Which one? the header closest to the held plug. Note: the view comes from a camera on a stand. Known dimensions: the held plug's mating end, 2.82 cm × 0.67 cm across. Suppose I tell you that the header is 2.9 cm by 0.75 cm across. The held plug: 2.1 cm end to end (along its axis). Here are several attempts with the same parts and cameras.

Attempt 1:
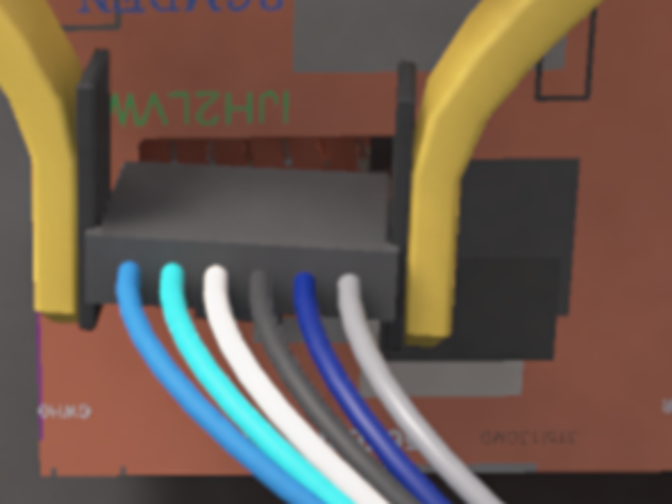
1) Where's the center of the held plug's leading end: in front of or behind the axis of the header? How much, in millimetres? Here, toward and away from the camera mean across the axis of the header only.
in front, 0.6 mm
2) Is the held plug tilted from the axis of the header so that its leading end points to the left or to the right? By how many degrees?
right, 8 deg
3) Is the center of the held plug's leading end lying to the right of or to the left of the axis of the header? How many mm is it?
left, 2.2 mm
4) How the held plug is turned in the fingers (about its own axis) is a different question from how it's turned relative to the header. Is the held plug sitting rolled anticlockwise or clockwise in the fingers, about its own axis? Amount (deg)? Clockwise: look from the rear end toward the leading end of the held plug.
0 deg
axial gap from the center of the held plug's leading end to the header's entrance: 8.2 mm

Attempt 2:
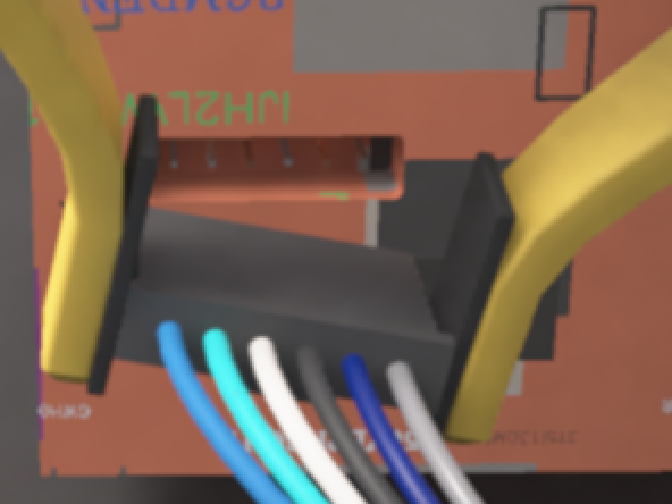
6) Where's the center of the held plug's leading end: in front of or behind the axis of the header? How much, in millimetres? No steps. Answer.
behind, 0.9 mm
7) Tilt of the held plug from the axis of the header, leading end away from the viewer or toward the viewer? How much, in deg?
0 deg
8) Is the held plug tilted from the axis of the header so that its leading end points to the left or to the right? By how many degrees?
0 deg
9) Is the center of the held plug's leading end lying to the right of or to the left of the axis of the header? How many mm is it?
left, 2.1 mm
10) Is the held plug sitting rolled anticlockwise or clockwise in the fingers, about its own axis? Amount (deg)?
0 deg
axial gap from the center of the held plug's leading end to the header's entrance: 21.0 mm

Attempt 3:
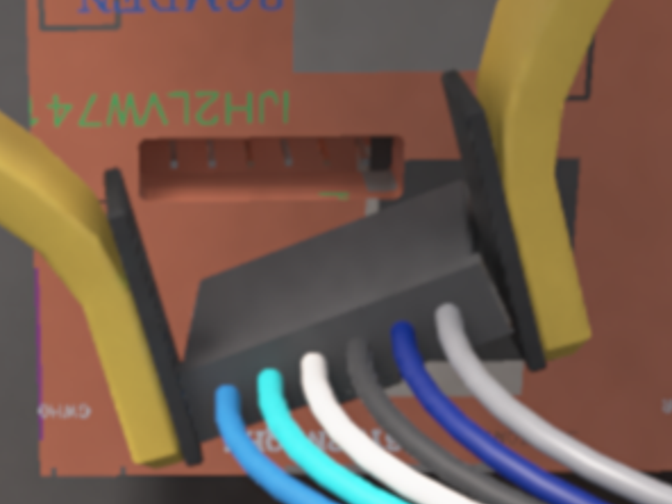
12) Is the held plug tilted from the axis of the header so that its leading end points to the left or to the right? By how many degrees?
right, 8 deg
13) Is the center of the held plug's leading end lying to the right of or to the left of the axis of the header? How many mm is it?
right, 4.9 mm
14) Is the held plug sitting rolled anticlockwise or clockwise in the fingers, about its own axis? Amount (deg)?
anticlockwise, 10 deg
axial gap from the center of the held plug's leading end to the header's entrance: 24.1 mm

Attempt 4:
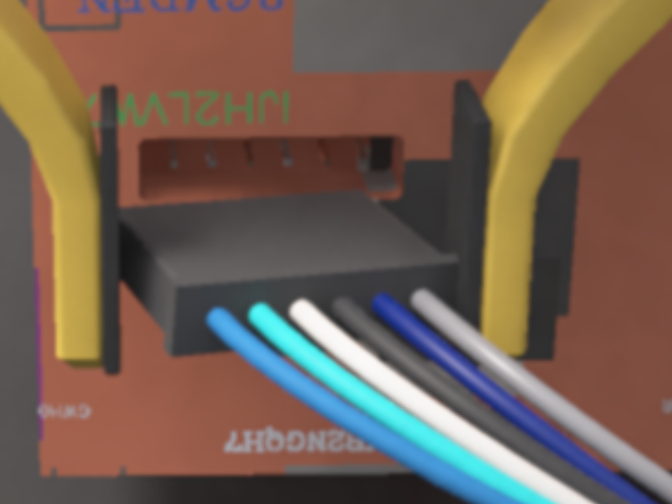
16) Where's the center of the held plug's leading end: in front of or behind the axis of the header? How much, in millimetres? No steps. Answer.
behind, 0.6 mm
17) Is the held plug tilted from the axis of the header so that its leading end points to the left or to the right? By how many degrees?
left, 19 deg
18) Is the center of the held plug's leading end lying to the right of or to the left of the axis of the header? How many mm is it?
left, 4.6 mm
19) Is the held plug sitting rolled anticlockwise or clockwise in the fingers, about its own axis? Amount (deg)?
clockwise, 4 deg
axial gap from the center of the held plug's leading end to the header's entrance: 12.8 mm

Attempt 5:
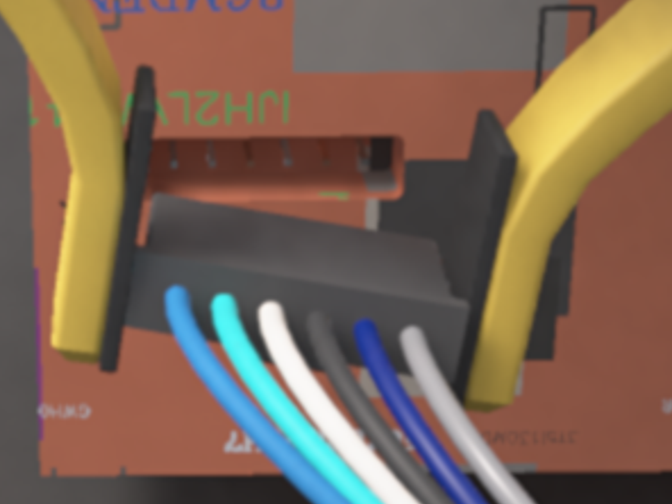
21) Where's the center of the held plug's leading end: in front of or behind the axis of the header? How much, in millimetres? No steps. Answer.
in front, 0.3 mm
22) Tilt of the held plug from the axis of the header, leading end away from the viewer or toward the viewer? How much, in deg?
away, 7 deg
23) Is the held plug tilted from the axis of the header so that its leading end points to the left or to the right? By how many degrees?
right, 2 deg
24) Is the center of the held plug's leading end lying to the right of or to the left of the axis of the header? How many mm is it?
right, 0.1 mm
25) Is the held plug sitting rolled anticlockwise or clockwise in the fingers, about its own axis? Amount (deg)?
clockwise, 1 deg
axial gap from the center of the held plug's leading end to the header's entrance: 22.0 mm
